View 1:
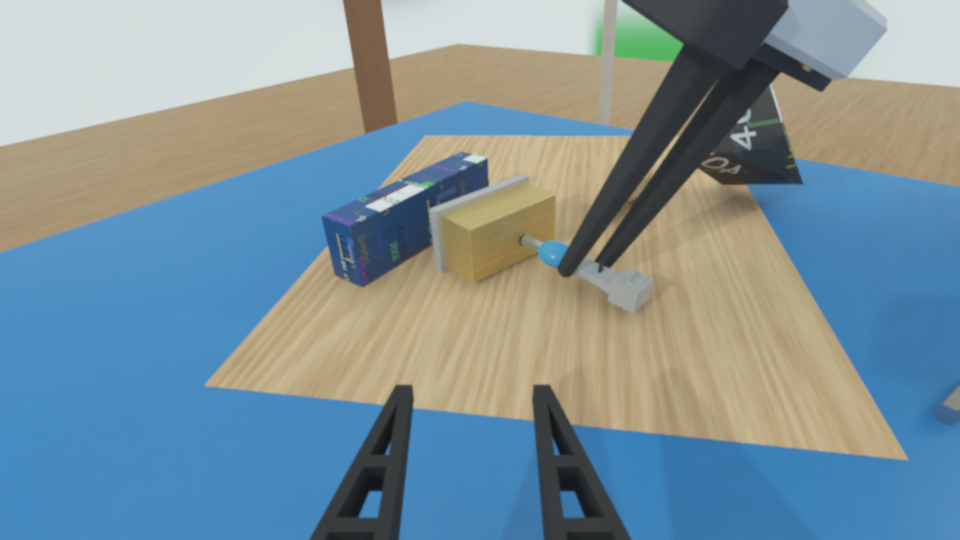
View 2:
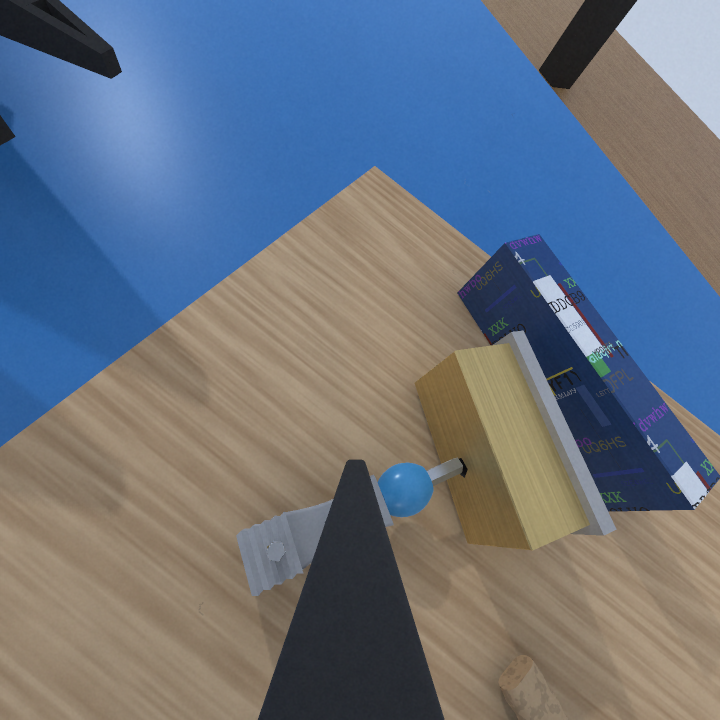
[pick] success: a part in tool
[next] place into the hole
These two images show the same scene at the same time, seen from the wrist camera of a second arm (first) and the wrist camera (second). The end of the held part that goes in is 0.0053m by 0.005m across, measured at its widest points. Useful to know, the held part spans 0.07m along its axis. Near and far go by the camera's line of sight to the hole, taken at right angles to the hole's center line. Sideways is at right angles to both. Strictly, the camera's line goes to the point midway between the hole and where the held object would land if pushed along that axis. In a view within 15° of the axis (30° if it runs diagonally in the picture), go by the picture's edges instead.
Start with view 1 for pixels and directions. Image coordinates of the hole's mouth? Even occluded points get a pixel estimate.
[523, 240]
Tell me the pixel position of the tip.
[523, 239]
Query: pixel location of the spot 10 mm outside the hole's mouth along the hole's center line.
[536, 246]
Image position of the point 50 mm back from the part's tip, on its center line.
[605, 278]
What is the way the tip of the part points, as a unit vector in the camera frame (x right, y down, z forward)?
[-0.73, -0.40, 0.55]
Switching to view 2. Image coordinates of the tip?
[458, 464]
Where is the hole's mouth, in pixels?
[460, 467]
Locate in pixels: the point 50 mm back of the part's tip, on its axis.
[316, 529]
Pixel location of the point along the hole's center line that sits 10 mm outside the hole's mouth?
[436, 474]
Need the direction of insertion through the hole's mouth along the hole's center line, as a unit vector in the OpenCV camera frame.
[0.92, -0.12, 0.38]
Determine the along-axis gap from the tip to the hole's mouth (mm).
1.6 mm
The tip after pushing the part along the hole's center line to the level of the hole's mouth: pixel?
[462, 463]
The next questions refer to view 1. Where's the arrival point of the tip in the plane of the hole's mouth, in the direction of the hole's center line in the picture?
[521, 238]
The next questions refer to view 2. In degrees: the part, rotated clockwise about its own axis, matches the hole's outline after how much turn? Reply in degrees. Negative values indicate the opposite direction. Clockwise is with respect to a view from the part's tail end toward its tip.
0
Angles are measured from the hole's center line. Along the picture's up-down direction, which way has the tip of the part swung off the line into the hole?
Upward
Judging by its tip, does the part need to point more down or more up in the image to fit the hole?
down
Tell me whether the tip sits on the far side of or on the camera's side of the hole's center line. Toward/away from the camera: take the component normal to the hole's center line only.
Camera's side
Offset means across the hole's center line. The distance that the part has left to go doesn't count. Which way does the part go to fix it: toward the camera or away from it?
Away from the camera, 1.6 mm.
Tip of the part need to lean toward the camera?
No
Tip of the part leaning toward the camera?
Yes
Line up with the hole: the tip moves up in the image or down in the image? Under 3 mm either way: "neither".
neither
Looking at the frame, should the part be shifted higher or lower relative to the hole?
Lower
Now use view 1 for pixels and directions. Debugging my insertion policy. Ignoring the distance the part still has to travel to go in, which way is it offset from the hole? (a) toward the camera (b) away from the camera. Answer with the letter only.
a
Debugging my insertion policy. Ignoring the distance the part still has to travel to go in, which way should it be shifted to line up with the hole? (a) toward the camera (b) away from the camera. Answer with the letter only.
b
